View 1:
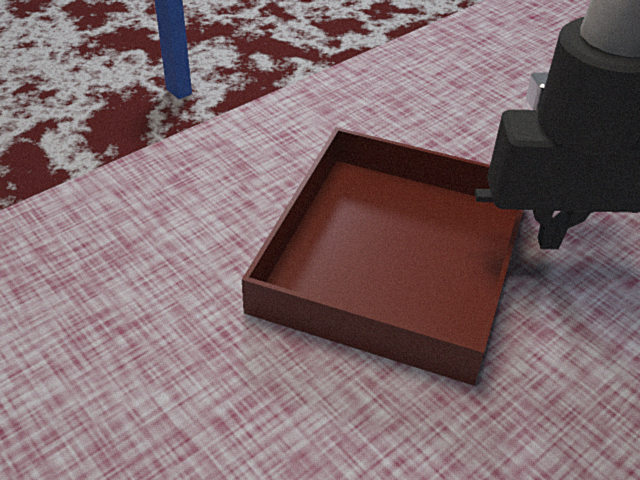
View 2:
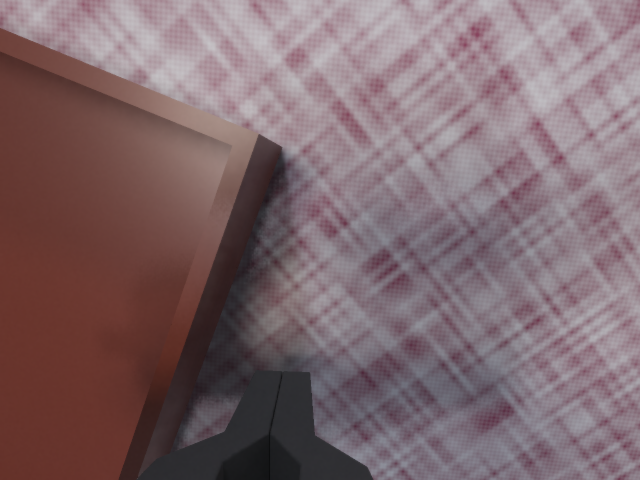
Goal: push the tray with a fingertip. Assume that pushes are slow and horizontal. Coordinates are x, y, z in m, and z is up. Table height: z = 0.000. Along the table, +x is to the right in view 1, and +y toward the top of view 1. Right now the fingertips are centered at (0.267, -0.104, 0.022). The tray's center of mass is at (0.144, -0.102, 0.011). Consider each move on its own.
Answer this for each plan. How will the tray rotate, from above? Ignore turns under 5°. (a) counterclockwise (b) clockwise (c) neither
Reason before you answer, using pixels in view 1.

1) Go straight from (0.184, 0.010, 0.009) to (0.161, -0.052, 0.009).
Center of mass: (395, 247)
Path: (430, 165) to (411, 209)
Looking along the push, its line passes 0.001 m right of the center of mass.
That leaves almost no lever to turn it.
Answer: c

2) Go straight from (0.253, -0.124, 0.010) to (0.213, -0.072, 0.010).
Center of mass: (395, 247)
Path: (532, 270) to (473, 225)
Looking along the push, its line passes 0.073 m right of the center of mass.
Pushing on the right turns it counterclockwise.
Answer: a

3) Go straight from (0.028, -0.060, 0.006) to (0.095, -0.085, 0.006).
Center of mass: (395, 247)
Path: (257, 214) to (336, 236)
Looking along the push, its line passes 0.001 m right of the center of mass.
That leaves almost no lever to turn it.
Answer: c

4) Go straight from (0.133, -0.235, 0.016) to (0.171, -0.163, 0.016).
Center of mass: (395, 247)
Path: (394, 377) to (437, 300)
Looking along the push, its line passes 0.053 m right of the center of mass.
Pushing on the right turns it counterclockwise.
Answer: a

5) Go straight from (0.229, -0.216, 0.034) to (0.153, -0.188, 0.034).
Center of mass: (395, 247)
Path: (531, 342) to (419, 309)
Looking along the push, its line passes 0.077 m left of the center of mass.
Pushing on the left turns it clockwise.
Answer: b

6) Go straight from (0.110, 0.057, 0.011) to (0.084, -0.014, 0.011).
Center of mass: (395, 247)
Path: (349, 131) to (322, 177)
Looking along the push, its line passes 0.087 m right of the center of mass.
Pushing on the right turns it counterclockwise.
Answer: a

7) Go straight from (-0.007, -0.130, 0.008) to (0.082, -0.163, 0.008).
Center of mass: (395, 247)
Path: (208, 270) to (320, 304)
Looking along the push, its line passes 0.079 m right of the center of mass.
Pushing on the right turns it counterclockwise.
Answer: a
